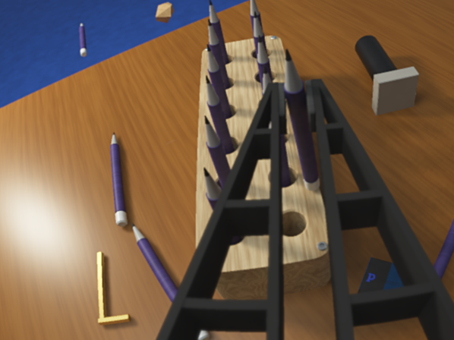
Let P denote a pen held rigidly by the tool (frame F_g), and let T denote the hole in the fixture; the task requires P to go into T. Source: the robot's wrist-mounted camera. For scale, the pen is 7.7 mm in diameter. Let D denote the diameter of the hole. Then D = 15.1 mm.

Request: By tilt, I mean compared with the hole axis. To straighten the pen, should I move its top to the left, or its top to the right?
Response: Top to the right
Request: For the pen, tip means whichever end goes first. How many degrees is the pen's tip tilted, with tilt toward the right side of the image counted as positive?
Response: 3°
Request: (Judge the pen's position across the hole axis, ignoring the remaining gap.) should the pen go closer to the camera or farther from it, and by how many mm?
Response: closer to the camera, 21 mm
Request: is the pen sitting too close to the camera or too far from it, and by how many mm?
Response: too far from the camera, 21 mm
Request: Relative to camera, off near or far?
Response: Far
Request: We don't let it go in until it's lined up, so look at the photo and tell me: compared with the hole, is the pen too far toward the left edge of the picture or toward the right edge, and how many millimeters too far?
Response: Toward the right edge, 13 mm
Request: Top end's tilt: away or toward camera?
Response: toward
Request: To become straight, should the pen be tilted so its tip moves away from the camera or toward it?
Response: It should be tilted so its tip moves toward the camera.
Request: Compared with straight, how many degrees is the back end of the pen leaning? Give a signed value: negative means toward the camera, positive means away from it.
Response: -7°
